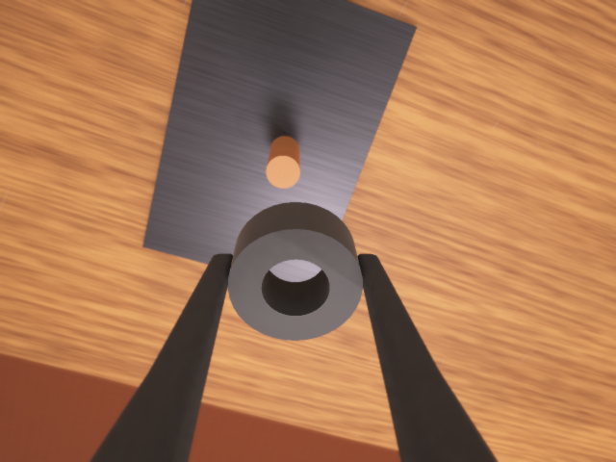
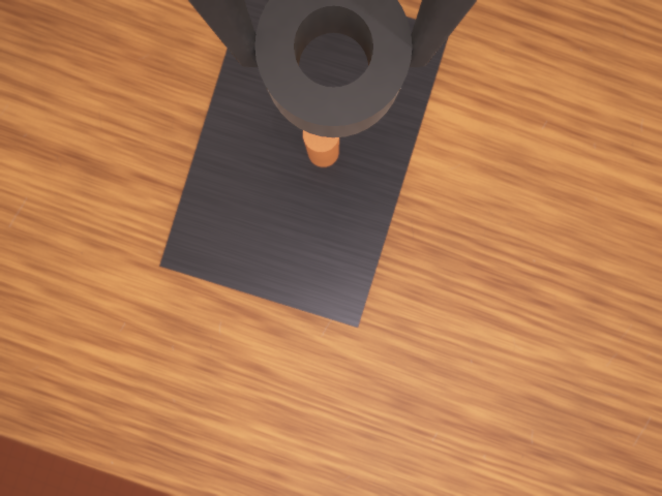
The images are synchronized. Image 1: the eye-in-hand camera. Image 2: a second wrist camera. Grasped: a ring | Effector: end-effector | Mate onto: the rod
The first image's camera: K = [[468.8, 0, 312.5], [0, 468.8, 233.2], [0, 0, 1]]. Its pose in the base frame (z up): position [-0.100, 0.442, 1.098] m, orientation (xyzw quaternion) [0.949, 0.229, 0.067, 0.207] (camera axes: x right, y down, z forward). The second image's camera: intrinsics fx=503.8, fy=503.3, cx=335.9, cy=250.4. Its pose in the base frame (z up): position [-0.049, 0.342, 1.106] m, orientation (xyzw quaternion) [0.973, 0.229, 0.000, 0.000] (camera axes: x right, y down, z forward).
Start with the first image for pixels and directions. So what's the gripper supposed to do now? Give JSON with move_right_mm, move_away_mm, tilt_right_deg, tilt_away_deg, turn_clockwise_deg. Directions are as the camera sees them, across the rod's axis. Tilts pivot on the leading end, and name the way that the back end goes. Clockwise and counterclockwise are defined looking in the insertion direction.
{"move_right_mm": -5.7, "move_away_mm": -0.9, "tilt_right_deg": 0, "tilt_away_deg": -3, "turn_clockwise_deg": 0}
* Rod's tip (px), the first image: (283,172)
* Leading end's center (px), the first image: (295,256)
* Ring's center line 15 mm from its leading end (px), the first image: (295,285)
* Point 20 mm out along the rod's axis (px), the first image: (281,187)
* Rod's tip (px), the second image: (321,133)
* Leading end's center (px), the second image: (333,68)
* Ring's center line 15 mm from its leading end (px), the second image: (333,48)
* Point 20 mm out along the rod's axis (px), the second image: (319,121)
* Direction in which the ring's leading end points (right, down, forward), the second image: [-0.01, -0.06, 1.00]
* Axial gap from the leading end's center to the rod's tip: 78.5 mm
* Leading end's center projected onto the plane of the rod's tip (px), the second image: (334,136)
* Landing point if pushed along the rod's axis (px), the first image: (295,174)

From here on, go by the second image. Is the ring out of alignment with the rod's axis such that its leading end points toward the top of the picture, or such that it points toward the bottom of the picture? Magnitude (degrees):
Up, 3°

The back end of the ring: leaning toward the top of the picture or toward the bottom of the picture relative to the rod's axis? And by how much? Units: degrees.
Down, 3°
